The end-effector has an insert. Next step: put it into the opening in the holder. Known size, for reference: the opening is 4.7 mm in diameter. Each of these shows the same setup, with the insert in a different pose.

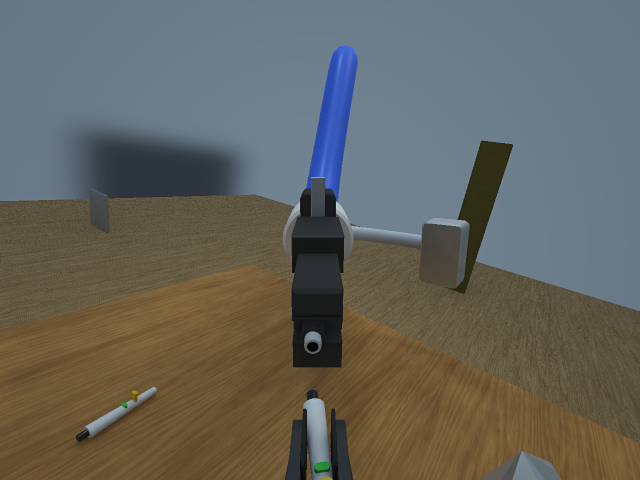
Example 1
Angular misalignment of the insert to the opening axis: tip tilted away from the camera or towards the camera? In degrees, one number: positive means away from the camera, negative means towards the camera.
-9
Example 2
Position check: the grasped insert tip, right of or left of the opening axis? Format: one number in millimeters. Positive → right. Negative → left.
0
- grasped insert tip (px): (312, 393)
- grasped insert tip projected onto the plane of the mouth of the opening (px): (313, 354)

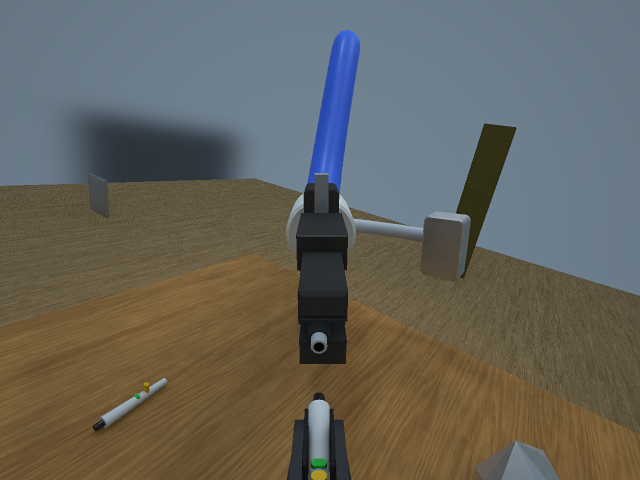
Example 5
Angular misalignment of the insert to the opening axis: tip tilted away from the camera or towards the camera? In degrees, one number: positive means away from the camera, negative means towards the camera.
0
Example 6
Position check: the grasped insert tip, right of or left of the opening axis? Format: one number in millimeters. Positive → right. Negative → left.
0
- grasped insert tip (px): (319, 396)
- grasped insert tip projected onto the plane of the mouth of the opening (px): (319, 347)

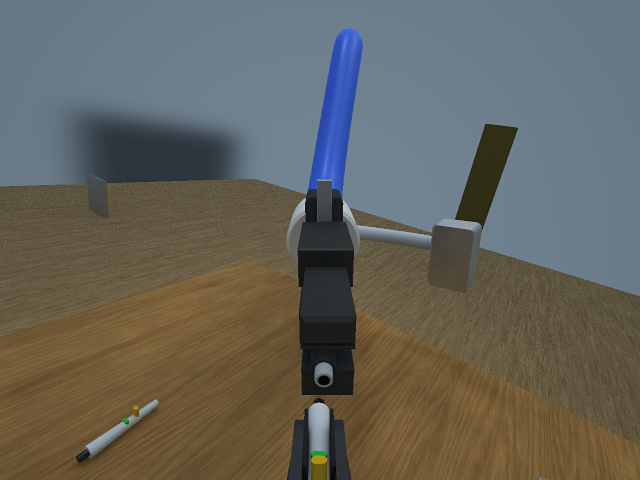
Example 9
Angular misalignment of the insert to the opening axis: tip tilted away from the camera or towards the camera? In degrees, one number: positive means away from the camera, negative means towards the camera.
10
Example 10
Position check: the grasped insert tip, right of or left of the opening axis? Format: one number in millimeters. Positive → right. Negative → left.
-2
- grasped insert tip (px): (318, 403)
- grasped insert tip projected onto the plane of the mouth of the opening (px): (318, 380)

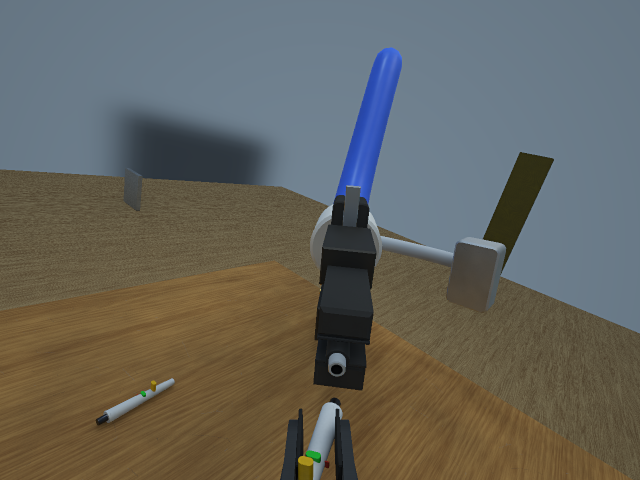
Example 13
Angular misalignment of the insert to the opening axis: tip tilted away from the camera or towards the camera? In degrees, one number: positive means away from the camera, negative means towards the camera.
5
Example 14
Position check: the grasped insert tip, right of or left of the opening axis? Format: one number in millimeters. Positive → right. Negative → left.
0
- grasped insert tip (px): (335, 402)
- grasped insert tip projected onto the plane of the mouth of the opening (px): (337, 370)

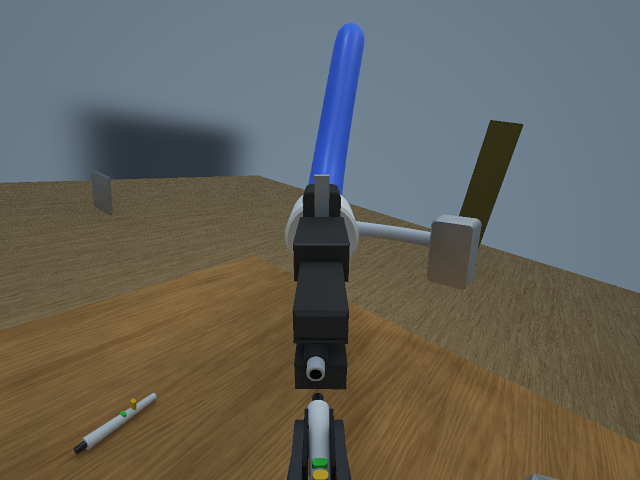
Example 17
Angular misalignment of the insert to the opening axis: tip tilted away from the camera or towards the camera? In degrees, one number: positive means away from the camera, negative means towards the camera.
1
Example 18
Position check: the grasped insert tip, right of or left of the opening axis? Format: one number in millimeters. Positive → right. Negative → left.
1
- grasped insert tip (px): (317, 397)
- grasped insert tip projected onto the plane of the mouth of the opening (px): (318, 374)

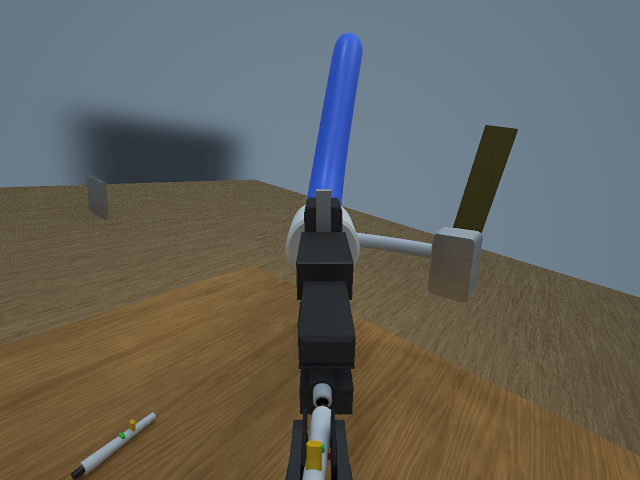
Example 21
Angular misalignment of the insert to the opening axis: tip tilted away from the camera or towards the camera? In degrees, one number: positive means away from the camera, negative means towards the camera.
20
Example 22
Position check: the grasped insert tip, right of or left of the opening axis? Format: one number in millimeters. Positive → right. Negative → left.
0
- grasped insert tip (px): (323, 409)
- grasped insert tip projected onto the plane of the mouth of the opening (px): (323, 394)

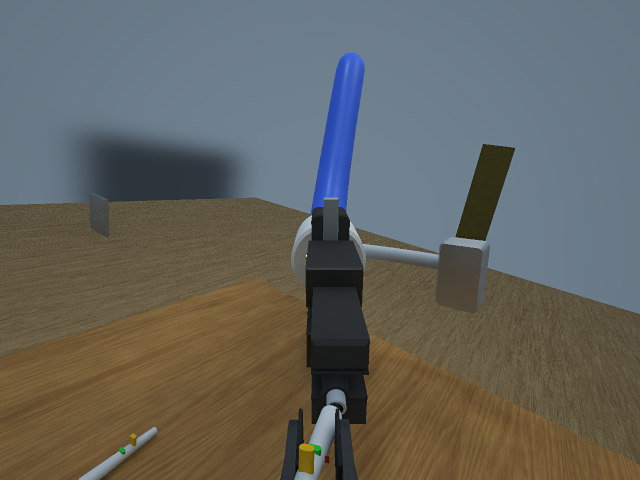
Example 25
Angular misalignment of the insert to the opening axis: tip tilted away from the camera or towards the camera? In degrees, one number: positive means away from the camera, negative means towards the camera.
14
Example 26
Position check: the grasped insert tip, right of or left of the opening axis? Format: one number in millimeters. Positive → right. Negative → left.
-1
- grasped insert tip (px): (334, 408)
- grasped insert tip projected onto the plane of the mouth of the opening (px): (334, 402)
